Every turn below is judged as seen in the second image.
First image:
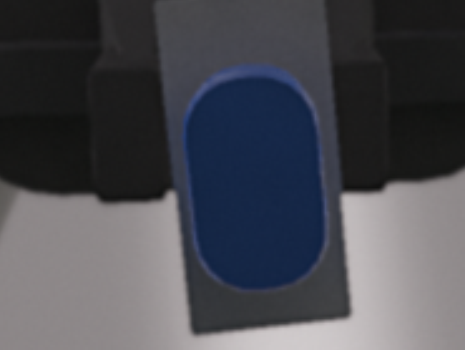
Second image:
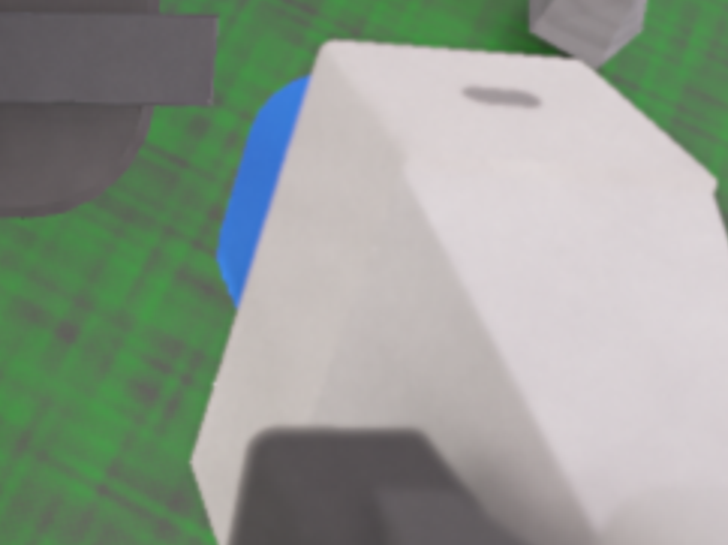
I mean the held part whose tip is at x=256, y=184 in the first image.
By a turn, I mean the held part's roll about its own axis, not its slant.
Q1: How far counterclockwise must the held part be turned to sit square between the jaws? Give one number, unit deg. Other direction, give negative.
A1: 4
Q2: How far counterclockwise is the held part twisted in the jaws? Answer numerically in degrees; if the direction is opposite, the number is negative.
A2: -4
